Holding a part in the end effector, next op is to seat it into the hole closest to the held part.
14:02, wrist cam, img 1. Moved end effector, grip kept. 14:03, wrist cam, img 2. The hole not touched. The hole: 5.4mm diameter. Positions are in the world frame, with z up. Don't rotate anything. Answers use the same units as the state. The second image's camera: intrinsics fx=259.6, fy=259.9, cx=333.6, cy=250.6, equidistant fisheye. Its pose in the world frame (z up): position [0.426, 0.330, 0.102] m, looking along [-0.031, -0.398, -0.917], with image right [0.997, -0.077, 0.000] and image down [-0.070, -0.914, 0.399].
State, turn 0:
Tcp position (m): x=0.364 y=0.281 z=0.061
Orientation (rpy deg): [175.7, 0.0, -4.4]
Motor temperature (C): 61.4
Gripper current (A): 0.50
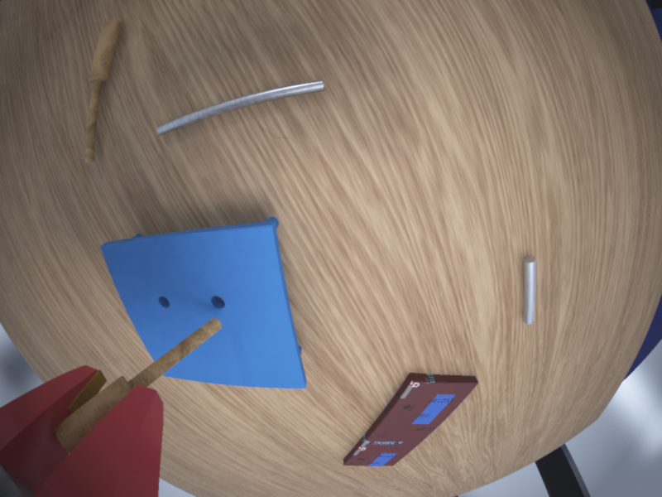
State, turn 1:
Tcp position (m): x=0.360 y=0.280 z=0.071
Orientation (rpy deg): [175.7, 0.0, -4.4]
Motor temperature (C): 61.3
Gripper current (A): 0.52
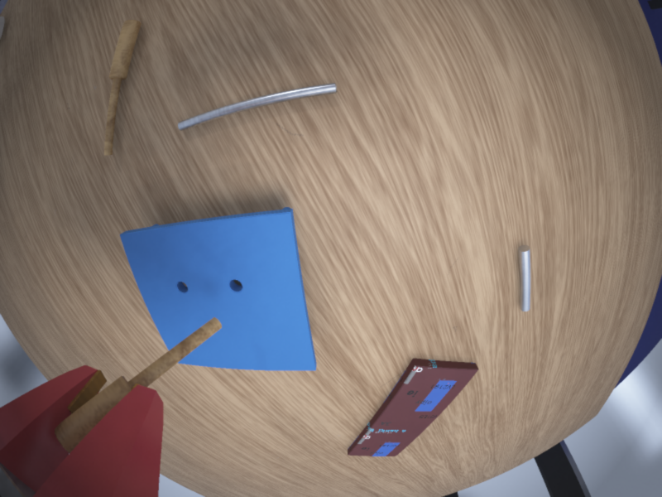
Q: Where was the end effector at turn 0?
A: x=0.364 y=0.281 z=0.061
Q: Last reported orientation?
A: [175.7, 0.0, -4.4]
